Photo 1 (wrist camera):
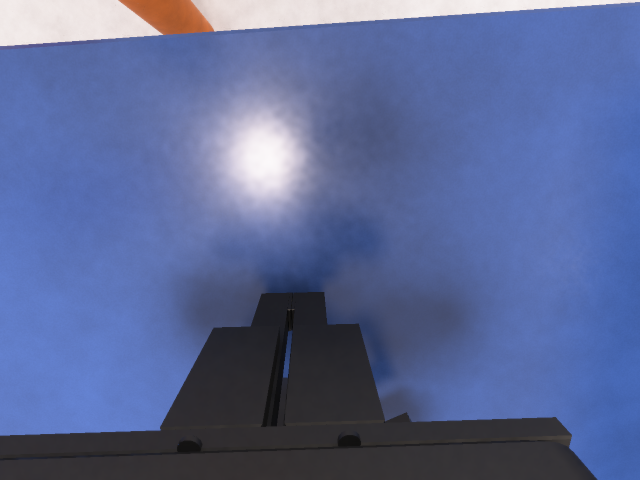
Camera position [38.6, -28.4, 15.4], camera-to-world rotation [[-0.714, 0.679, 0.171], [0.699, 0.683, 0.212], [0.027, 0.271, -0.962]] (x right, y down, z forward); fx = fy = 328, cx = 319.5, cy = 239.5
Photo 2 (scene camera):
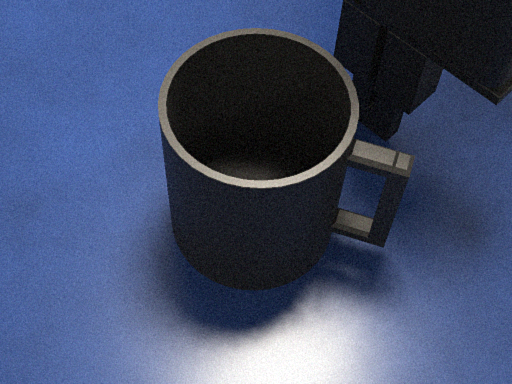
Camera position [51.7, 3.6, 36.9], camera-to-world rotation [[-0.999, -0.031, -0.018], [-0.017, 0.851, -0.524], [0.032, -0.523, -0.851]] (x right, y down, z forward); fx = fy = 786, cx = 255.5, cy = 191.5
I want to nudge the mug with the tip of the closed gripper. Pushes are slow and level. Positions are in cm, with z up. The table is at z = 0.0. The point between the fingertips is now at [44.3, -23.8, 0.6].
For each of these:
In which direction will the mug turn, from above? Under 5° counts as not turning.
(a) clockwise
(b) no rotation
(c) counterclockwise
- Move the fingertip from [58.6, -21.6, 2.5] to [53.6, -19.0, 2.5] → b
